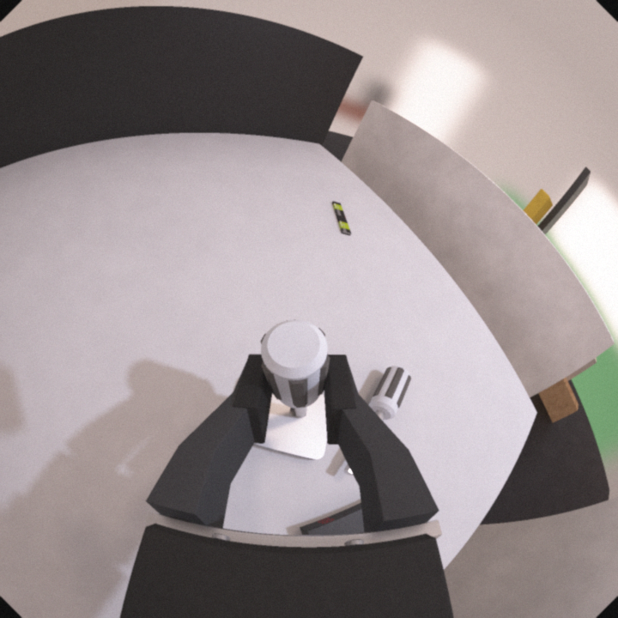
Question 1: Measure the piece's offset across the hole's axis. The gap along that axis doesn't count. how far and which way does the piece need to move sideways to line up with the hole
4.6 mm left
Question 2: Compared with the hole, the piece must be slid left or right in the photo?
Left
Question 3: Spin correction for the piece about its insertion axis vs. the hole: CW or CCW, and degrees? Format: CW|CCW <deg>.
CW 11
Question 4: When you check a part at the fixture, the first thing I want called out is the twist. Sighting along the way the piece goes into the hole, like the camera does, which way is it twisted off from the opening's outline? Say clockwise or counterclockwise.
counterclockwise
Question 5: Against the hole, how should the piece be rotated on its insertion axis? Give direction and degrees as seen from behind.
Clockwise 11°
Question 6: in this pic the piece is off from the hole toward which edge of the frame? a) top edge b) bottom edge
b
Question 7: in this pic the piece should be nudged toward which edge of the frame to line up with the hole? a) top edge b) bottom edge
a
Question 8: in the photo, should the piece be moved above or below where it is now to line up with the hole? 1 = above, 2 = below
1
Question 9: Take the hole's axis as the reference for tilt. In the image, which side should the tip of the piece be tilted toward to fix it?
Left
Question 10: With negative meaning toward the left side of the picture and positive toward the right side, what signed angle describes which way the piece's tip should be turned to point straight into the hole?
-20°
